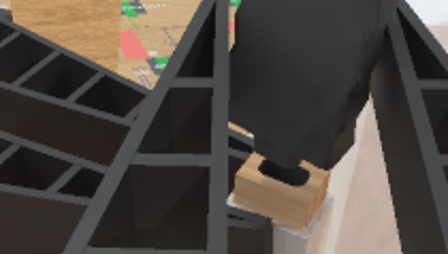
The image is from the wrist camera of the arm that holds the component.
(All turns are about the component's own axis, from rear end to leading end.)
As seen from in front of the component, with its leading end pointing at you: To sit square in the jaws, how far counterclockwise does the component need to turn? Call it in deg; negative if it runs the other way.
-31
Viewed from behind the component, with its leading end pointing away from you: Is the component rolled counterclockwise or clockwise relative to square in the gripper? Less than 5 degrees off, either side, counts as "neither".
Clockwise
